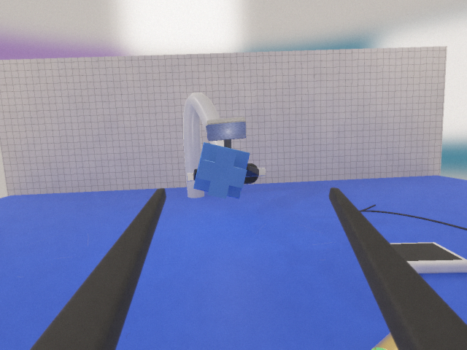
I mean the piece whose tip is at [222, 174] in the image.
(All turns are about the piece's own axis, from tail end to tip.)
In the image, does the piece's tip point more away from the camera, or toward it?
Toward
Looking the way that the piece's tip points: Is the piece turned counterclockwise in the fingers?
Yes
